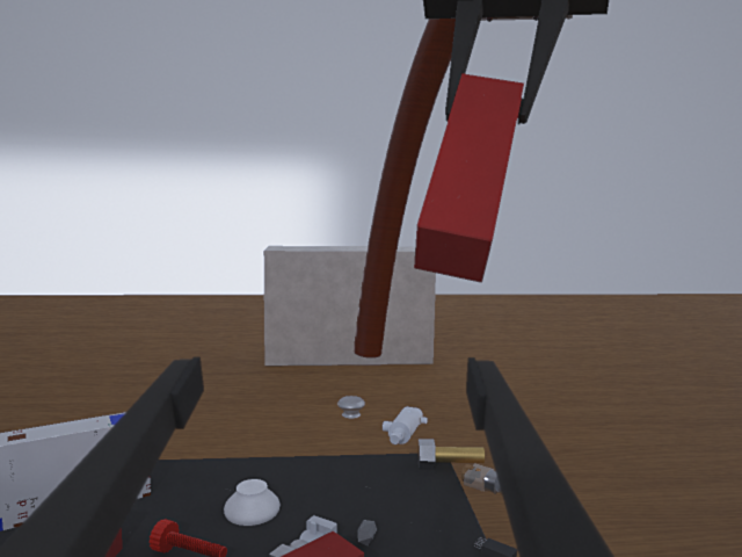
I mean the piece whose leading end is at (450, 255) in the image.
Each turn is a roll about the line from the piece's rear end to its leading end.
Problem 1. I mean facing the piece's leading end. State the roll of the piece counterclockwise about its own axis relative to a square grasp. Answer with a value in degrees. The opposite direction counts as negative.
-9.8
